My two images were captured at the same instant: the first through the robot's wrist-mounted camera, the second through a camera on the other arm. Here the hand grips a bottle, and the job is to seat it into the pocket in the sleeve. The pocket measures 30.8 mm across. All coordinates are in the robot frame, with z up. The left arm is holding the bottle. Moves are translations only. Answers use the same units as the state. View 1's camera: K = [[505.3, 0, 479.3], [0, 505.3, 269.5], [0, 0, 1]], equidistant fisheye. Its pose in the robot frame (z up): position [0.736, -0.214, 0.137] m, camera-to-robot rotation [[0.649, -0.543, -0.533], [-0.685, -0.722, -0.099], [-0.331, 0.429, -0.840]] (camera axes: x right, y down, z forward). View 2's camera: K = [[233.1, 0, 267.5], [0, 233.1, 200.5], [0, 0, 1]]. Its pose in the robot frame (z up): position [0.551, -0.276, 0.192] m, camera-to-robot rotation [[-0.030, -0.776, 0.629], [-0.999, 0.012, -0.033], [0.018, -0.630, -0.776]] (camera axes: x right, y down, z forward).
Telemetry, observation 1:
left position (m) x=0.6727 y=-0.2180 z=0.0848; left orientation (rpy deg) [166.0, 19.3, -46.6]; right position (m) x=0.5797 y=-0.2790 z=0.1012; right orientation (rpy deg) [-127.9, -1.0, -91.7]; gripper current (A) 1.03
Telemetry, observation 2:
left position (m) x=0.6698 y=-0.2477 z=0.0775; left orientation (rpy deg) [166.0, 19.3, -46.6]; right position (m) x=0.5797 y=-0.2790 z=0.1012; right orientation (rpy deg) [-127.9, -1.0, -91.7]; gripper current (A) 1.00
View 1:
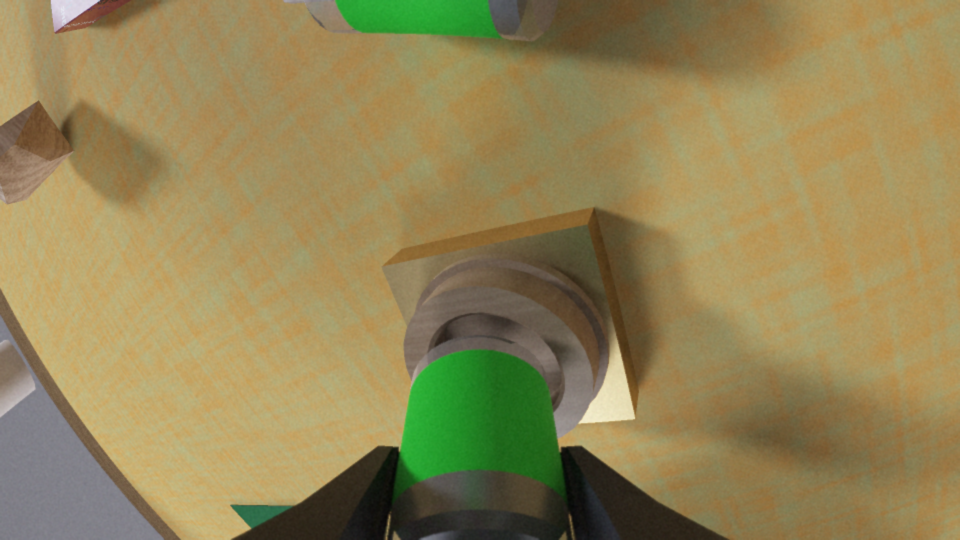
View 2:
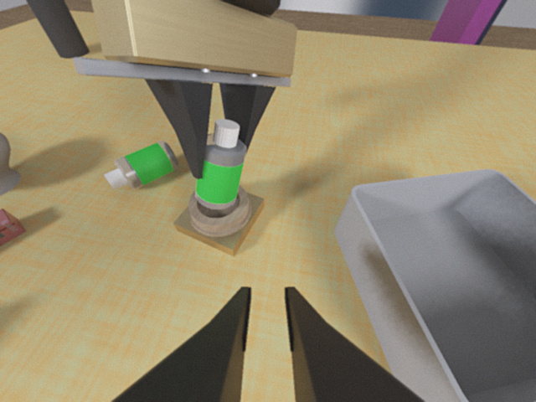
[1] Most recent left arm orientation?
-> [166.0, 19.3, -46.6]
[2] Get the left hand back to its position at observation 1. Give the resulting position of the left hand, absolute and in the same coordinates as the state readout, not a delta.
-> x=0.6727 y=-0.2180 z=0.0848
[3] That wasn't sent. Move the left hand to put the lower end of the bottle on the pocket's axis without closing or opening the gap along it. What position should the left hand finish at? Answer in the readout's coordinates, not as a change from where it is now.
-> x=0.6709 y=-0.2491 z=0.0775
